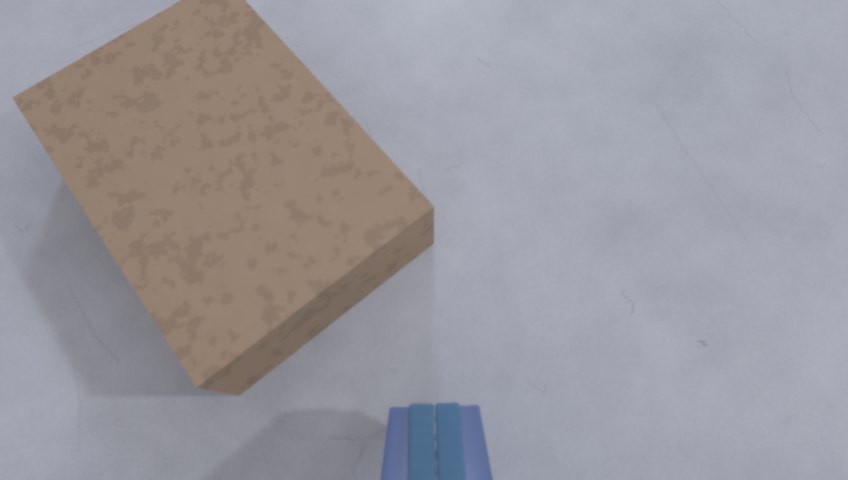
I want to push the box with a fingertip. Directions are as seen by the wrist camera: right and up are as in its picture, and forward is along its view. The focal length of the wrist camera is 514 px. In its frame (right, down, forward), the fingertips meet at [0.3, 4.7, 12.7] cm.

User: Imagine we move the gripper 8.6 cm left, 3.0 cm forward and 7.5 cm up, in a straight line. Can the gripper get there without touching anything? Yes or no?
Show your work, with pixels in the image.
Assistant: Path of the gripper's tip: [435, 431] to [151, 150]
Height above the table: 1.4 cm to 1.4 cm
After 3.3 cm, a finger hits the box at [299, 317].
Answer: No
